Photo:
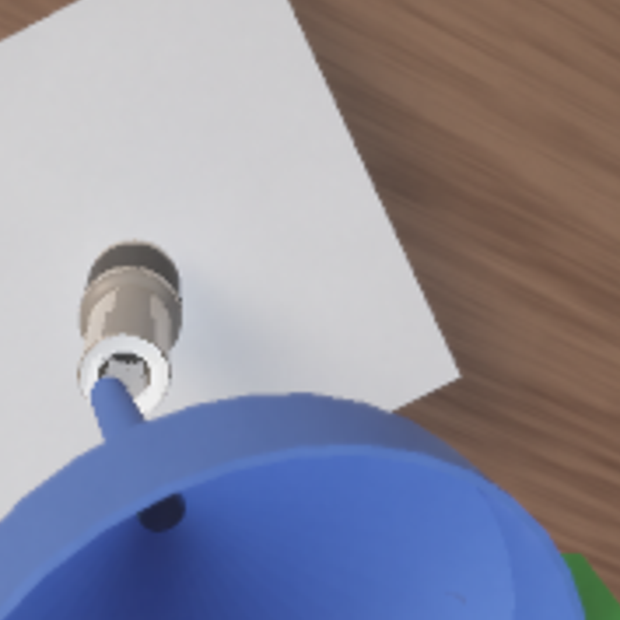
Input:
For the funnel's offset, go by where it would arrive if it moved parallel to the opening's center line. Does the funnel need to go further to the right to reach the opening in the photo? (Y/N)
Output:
Y

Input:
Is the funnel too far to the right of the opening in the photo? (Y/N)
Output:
N

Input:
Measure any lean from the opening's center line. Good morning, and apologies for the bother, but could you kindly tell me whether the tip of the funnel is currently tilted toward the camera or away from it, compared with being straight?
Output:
Away

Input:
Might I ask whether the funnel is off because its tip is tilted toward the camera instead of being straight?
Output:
No

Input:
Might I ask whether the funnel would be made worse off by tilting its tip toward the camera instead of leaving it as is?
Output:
No

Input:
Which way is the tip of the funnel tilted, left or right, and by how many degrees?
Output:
Left, 12.4 degrees

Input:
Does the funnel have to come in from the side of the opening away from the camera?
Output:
No

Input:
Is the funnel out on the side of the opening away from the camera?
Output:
No

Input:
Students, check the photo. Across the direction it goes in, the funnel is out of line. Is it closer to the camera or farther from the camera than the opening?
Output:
Closer
